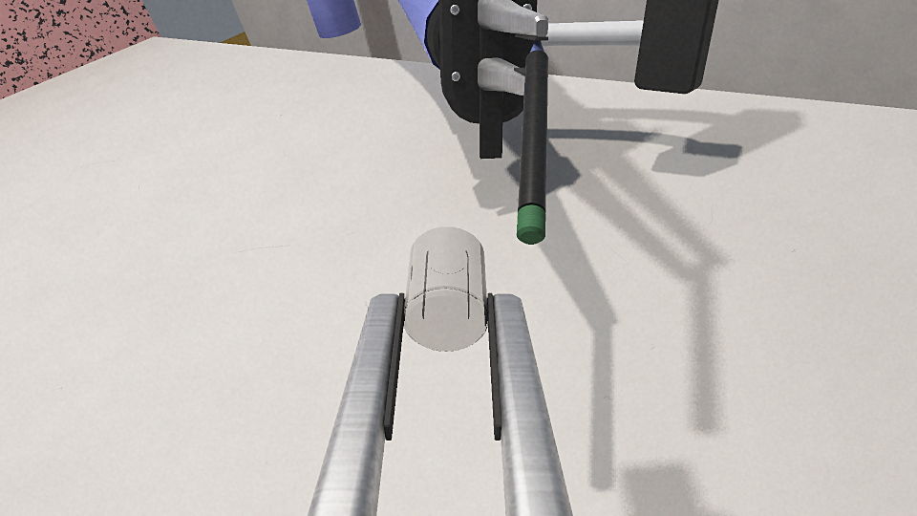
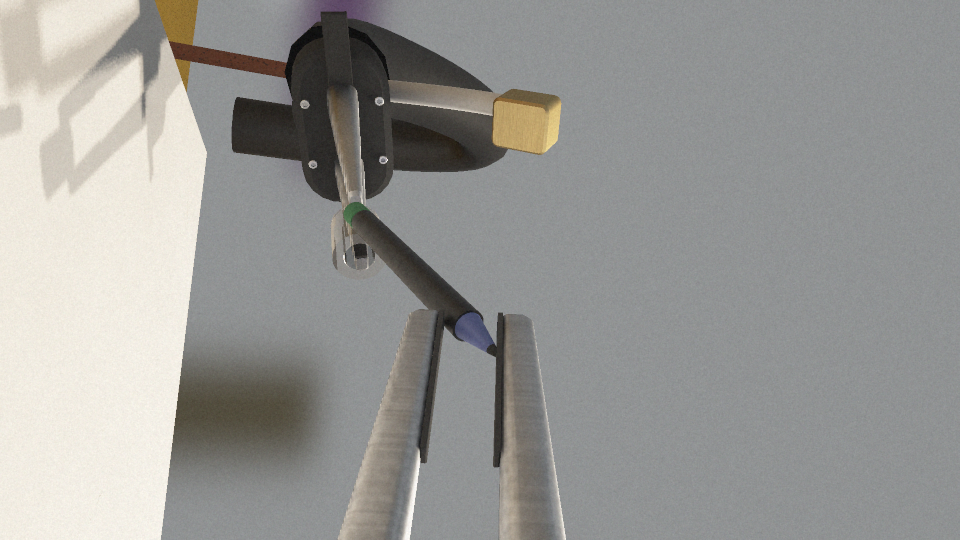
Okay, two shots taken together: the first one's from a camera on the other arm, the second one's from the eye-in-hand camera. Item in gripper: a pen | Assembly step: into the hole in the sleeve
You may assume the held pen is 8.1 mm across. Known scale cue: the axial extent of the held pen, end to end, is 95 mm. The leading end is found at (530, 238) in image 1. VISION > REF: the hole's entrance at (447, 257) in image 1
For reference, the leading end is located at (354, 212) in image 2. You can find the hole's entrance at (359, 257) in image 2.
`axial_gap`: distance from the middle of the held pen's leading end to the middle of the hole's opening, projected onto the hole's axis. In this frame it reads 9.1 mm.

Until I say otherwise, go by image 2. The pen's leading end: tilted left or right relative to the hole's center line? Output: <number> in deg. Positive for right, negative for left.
-16

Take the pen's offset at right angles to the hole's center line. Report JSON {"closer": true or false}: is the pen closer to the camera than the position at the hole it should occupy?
{"closer": true}

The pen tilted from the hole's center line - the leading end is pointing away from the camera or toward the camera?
Away
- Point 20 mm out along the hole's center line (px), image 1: (448, 214)
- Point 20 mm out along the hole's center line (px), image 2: (363, 287)
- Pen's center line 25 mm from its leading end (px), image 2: (380, 238)
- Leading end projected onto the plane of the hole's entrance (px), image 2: (352, 200)
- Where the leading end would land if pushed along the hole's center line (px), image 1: (534, 258)

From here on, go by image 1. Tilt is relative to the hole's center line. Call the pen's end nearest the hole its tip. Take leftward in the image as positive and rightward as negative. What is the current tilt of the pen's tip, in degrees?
7°

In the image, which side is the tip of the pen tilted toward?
Left
